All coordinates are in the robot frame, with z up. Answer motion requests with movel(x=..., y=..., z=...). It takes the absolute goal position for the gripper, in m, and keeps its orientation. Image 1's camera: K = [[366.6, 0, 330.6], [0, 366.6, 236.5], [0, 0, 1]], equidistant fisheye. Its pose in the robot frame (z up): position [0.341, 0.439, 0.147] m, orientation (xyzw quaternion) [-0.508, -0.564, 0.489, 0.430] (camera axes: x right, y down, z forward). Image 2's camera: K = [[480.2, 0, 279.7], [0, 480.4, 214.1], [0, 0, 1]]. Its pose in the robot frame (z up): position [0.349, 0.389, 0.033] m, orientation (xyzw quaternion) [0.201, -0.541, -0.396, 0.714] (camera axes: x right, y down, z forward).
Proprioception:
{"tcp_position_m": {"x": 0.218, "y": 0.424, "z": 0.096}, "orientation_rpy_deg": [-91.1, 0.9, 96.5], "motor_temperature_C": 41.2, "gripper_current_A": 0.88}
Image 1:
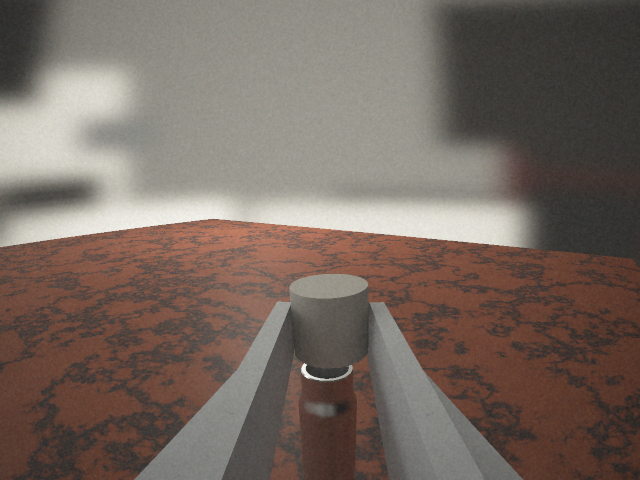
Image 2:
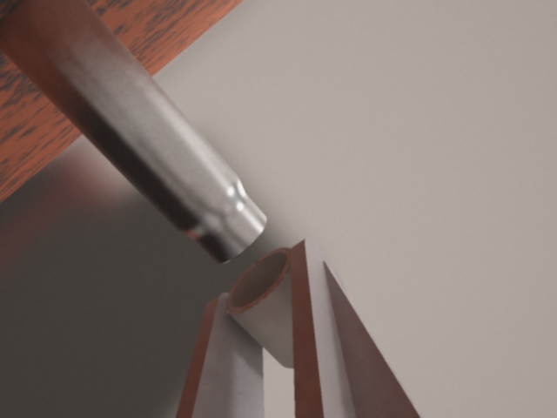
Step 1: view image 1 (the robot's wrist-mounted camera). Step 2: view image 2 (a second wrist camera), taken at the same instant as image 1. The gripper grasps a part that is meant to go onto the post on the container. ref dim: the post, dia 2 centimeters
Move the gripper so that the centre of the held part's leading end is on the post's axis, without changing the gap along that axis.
movel(x=0.212, y=0.422, z=0.096)
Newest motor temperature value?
41.2 C
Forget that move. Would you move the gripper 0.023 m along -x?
movel(x=0.195, y=0.424, z=0.096)
